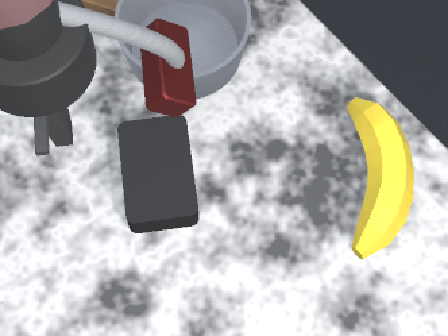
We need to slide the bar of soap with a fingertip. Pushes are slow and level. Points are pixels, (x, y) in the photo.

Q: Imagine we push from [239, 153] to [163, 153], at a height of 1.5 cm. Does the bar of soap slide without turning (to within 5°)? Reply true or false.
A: false
